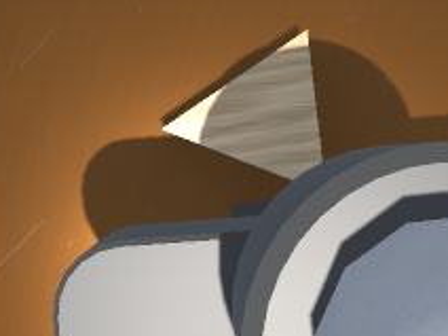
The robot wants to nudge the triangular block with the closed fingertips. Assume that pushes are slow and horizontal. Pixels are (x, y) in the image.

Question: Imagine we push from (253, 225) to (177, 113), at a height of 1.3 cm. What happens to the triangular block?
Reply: It slides, and turns clockwise by about 25° (seen from above).
